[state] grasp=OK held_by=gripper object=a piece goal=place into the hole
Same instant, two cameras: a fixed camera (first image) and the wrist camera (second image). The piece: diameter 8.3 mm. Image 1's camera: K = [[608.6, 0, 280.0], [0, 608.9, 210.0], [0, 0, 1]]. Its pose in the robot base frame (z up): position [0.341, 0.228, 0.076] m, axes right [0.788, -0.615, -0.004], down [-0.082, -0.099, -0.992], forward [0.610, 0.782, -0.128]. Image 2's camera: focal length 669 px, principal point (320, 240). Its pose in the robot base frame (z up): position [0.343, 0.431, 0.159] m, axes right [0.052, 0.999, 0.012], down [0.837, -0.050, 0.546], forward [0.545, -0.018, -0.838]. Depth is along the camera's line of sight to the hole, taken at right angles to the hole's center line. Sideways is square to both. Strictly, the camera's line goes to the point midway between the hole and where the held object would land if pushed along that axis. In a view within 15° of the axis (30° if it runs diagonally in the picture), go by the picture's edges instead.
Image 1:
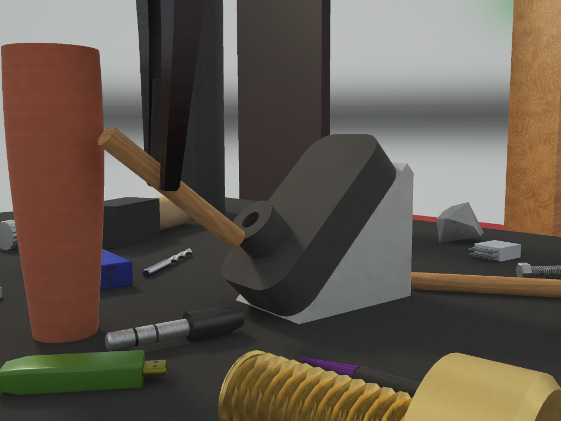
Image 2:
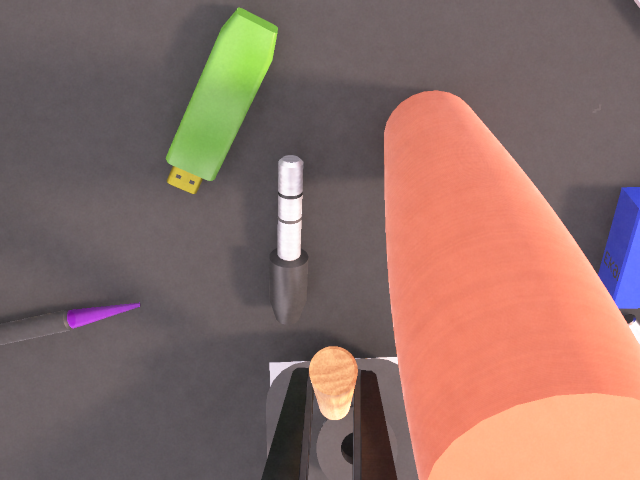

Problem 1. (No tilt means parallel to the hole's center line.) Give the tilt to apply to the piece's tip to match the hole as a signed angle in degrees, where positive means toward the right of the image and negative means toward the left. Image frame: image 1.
-6.9°
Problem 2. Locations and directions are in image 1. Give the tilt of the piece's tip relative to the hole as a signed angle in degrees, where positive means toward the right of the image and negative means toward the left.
+6.9°
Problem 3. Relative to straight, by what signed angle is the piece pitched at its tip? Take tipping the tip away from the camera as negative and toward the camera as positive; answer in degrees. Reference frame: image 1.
-1.9°
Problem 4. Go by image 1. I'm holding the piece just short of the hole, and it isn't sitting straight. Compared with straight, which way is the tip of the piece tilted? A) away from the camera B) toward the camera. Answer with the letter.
A
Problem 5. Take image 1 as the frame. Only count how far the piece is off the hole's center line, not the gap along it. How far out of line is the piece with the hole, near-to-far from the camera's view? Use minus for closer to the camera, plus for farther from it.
-9.0 mm
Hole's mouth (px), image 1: (250, 219)
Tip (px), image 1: (238, 240)
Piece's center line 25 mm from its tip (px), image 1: (194, 205)
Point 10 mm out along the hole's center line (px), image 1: (236, 204)
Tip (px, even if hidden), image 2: (334, 404)
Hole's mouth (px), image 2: (356, 448)
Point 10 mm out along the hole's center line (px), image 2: (357, 453)
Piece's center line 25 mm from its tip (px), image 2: (334, 395)
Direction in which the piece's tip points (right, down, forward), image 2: [0.02, 0.32, 0.95]
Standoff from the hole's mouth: 2.2 mm
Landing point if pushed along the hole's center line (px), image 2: (334, 403)
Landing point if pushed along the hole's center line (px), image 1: (241, 243)
